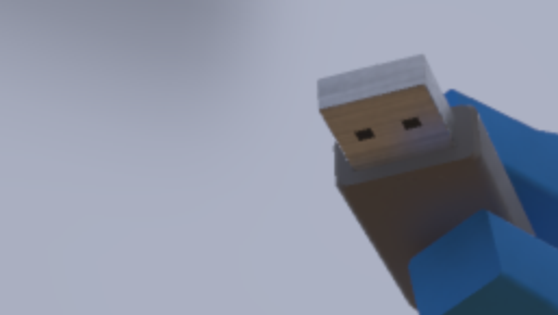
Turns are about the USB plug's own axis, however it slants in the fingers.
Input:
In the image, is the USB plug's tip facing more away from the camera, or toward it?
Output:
toward

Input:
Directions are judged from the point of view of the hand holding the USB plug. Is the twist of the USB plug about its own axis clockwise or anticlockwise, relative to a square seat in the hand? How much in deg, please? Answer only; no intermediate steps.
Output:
7° anticlockwise
